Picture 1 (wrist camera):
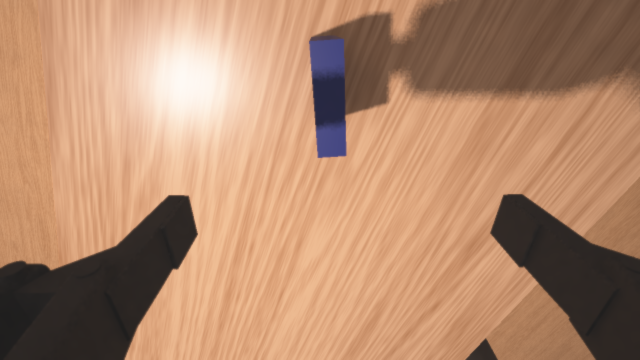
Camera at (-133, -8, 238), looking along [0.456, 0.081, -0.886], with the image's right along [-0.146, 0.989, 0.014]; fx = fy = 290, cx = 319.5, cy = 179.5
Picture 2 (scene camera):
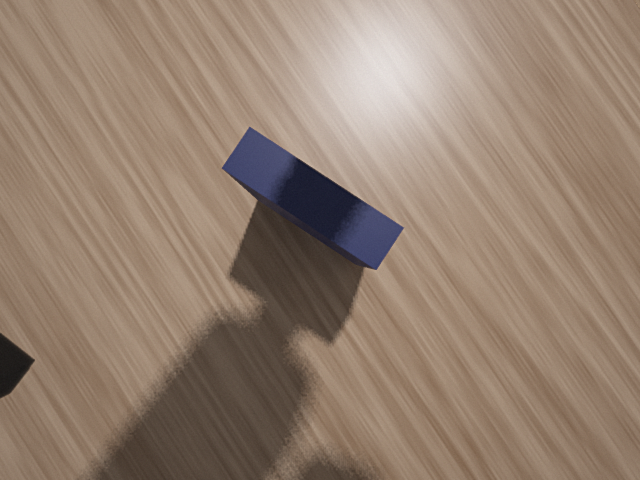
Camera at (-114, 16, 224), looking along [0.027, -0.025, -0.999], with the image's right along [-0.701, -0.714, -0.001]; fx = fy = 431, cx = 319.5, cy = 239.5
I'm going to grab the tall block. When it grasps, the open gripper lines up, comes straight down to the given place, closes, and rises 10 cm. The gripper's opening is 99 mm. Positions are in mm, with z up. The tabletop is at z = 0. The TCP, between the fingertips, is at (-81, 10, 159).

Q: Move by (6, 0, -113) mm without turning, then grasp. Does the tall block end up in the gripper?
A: Yes.
